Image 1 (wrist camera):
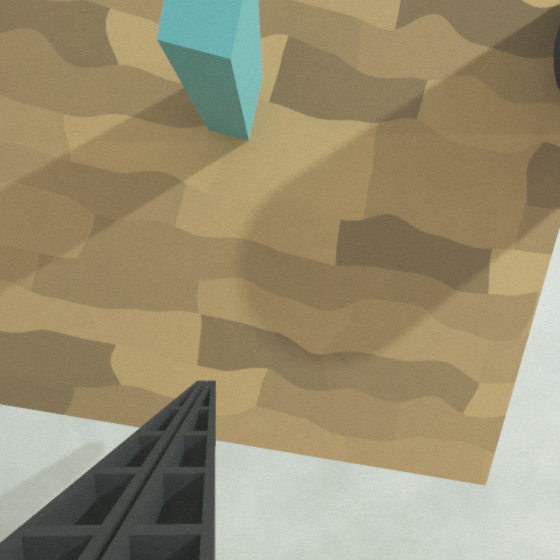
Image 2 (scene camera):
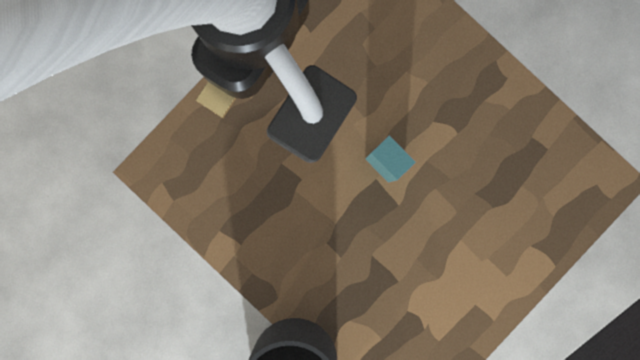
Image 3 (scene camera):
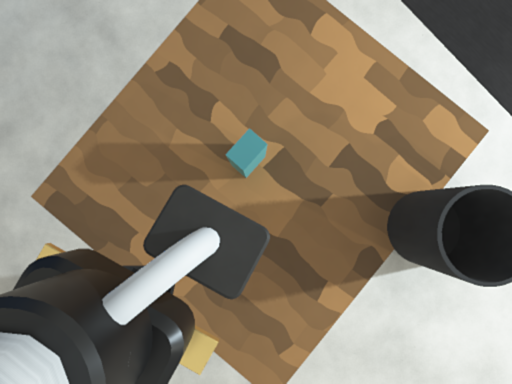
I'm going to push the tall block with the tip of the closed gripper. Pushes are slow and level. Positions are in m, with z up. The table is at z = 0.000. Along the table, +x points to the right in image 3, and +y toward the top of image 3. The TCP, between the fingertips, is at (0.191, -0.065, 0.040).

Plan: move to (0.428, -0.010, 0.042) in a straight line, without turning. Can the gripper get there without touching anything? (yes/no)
no
